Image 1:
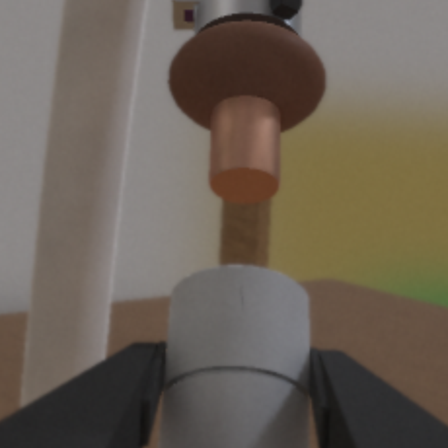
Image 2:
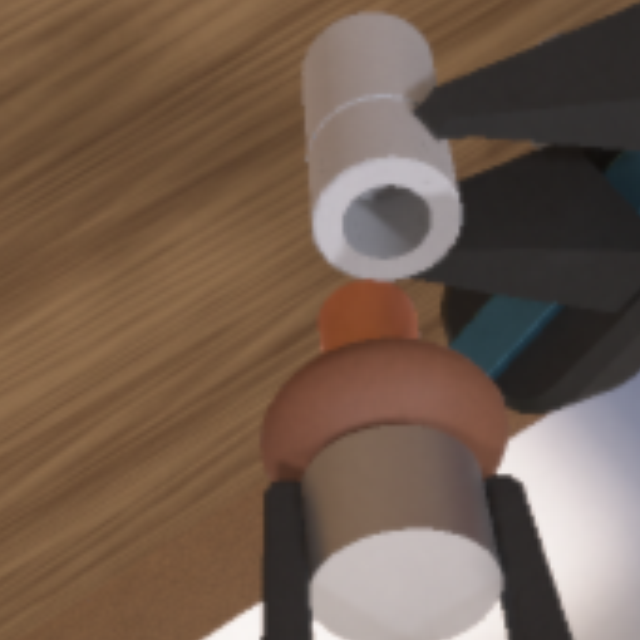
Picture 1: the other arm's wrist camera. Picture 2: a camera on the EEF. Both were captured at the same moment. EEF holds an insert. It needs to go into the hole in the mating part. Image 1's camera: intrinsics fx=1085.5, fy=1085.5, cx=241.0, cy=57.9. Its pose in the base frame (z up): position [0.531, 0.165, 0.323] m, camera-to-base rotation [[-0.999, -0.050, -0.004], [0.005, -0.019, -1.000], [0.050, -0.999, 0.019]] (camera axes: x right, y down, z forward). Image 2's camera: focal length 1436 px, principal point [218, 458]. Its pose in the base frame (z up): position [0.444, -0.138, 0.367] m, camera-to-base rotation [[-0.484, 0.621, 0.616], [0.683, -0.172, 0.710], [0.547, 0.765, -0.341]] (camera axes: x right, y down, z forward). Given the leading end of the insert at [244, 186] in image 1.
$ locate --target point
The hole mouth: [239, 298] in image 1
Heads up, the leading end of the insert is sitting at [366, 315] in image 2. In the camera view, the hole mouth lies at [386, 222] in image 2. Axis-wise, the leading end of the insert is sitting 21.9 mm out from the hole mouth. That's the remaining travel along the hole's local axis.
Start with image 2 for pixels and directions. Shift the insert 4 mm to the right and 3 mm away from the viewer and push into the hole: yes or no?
No. Swing the insert's tail end 2° toward the viewer, pivoting on its tip. Then make that move, and guide it straight in.
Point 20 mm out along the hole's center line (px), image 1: [244, 178]
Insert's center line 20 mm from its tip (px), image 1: [247, 83]
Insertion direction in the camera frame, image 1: [-0.04, 0.76, -0.65]
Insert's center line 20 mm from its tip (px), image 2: [383, 437]
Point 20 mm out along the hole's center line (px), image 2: [399, 321]
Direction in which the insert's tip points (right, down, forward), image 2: [-0.02, -0.72, 0.69]
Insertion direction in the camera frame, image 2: [0.01, -0.70, 0.71]
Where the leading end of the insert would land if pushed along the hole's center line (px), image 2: [354, 206]
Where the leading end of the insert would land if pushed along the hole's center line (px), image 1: [239, 314]
